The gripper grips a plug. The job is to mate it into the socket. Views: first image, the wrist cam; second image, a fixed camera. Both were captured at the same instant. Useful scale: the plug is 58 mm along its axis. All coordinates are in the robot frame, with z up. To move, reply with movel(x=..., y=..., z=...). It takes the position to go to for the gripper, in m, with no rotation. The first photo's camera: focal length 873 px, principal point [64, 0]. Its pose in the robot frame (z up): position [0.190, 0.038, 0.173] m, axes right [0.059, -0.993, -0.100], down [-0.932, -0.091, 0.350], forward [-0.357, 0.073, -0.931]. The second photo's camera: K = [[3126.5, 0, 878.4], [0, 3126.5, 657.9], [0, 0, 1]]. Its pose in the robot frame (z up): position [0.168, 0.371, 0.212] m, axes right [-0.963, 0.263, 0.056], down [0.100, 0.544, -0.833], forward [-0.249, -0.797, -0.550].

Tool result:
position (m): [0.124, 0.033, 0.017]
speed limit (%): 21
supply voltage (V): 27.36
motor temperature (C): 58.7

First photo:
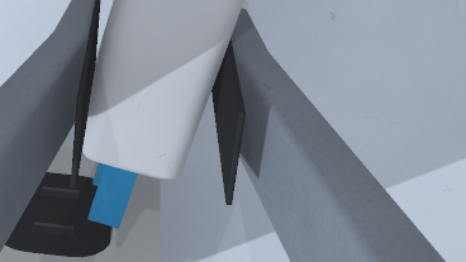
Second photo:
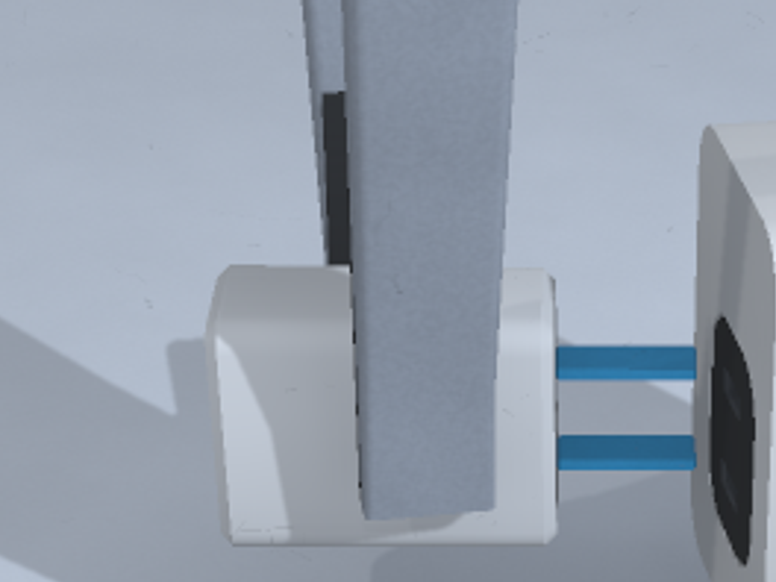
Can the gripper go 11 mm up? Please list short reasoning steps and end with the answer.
Now at [0.124, 0.033, 0.017]
Move by [0.000, 0.000, 0.011]
x: 0.124 + 0.000 = 0.124
y: 0.033 + 0.000 = 0.033
z: 0.017 + 0.011 = 0.028
Final answer: movel(x=0.124, y=0.033, z=0.028)

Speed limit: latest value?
21%
